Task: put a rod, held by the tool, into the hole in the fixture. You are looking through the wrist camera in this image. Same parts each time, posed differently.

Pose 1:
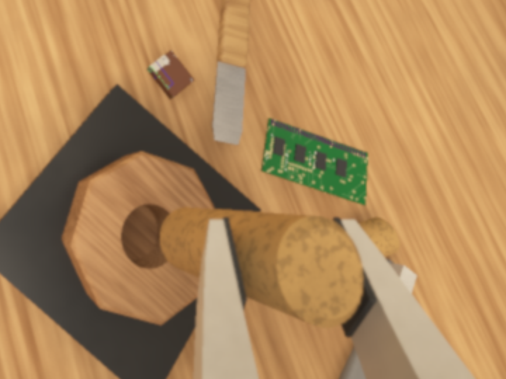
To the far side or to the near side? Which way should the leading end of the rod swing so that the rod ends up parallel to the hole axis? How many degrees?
0 degrees
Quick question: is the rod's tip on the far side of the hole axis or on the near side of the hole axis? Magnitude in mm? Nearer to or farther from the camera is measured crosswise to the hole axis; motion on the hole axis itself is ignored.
0.1 mm to the far side
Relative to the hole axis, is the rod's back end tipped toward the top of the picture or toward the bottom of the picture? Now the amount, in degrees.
0 degrees
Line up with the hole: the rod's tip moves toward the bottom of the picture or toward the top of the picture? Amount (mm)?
2.3 mm down
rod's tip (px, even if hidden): x=185, y=237
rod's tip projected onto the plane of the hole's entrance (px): x=151, y=229

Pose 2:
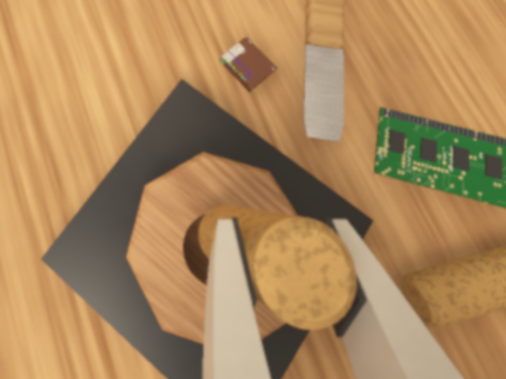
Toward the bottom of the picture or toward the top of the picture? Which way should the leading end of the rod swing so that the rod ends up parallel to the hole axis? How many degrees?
1 degree down
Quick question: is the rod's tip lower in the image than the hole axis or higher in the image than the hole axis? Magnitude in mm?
5.2 mm higher
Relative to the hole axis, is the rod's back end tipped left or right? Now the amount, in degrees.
2 degrees right
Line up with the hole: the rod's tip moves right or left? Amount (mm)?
2.0 mm left
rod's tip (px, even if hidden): x=226, y=235
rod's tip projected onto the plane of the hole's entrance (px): x=222, y=233

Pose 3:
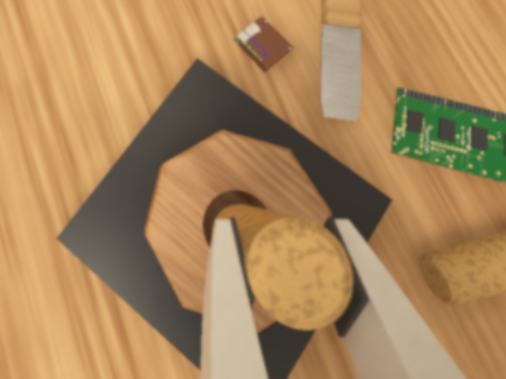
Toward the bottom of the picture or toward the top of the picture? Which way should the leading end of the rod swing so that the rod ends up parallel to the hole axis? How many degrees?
0 degrees
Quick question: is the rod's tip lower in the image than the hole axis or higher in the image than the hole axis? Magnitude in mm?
2.1 mm lower
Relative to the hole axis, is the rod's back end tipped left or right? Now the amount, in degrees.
3 degrees left
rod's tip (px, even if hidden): x=240, y=234
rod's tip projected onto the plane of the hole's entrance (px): x=238, y=233
